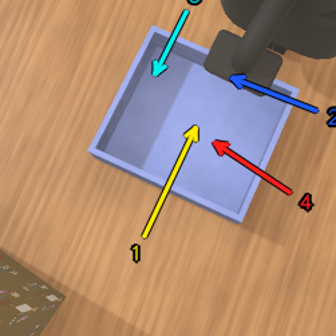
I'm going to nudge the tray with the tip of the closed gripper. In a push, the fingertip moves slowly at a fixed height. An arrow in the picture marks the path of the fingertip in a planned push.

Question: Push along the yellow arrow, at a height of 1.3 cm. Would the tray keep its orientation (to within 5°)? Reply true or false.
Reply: true
